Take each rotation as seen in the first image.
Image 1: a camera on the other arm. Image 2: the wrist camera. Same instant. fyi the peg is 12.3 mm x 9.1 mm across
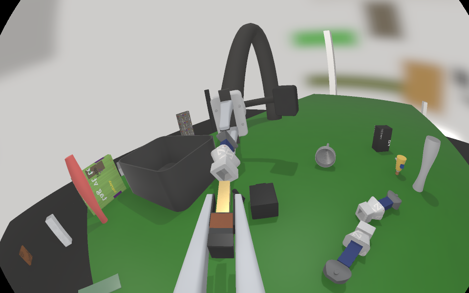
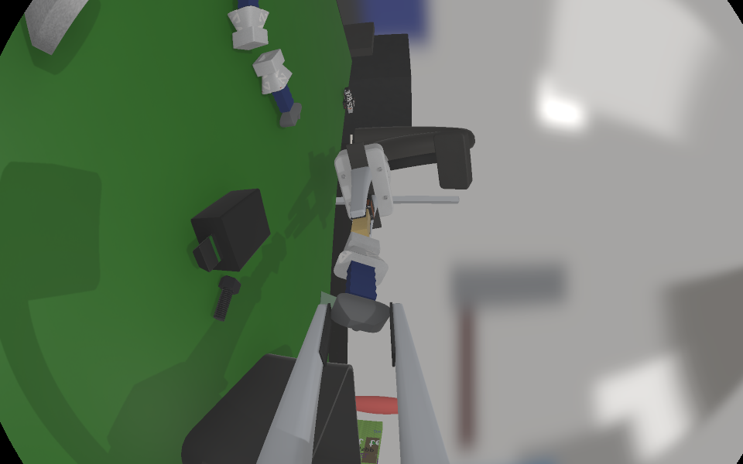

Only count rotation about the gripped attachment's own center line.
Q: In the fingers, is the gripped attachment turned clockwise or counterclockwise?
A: counterclockwise

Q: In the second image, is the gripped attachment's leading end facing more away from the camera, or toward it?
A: away
